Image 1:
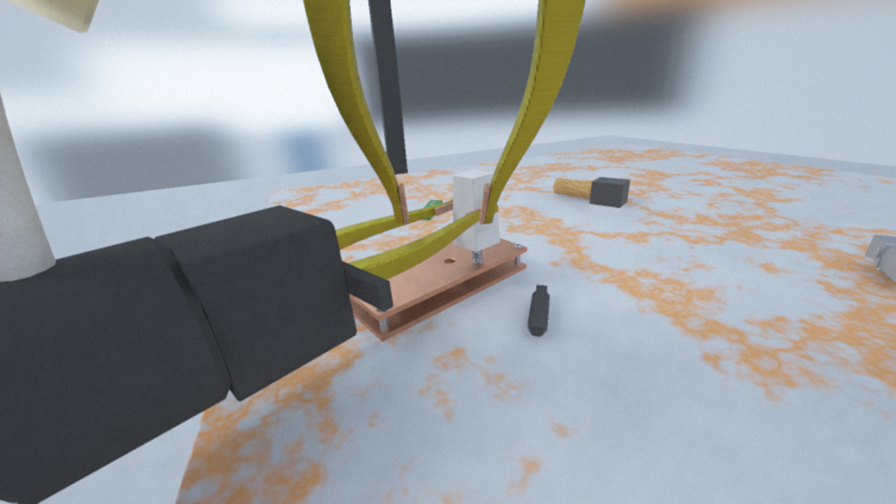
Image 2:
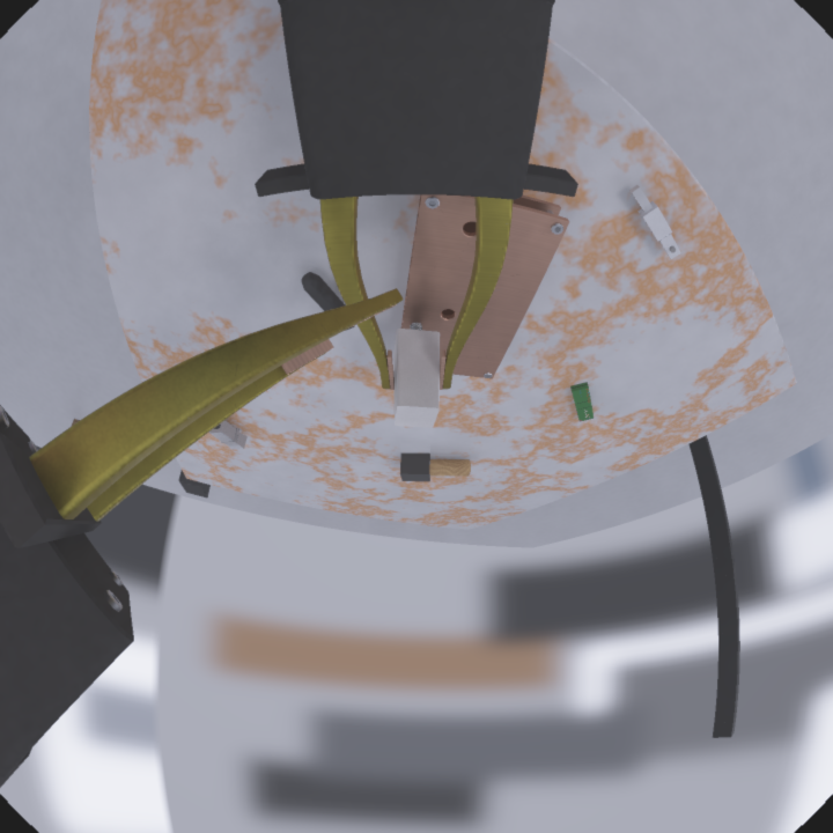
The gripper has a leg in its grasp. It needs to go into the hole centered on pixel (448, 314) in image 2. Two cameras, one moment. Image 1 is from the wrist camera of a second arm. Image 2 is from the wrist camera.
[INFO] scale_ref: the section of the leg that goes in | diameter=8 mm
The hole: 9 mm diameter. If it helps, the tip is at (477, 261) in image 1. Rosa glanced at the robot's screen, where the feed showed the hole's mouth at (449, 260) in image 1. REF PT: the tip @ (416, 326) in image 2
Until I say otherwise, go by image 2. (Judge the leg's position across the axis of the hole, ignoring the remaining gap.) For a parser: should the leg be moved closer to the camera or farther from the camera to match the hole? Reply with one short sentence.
It should be moved closer to the camera.
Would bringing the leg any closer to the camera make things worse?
No
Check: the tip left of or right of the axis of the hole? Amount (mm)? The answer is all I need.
20.6 mm left
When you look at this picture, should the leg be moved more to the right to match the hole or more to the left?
right
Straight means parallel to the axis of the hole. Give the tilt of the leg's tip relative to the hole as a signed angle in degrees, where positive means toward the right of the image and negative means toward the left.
-2°
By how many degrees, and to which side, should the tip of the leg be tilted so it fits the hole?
2° to the right
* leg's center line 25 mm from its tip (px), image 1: (476, 231)
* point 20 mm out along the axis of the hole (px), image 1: (448, 237)
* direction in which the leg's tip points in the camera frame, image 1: [0.08, 0.92, 0.39]
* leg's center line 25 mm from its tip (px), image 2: (416, 355)
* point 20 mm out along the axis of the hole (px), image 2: (449, 337)
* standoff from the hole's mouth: 1.3 mm
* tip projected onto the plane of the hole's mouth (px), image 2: (416, 324)
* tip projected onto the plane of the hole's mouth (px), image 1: (477, 262)
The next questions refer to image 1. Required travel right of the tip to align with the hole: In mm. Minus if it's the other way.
-21.9
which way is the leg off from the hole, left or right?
right
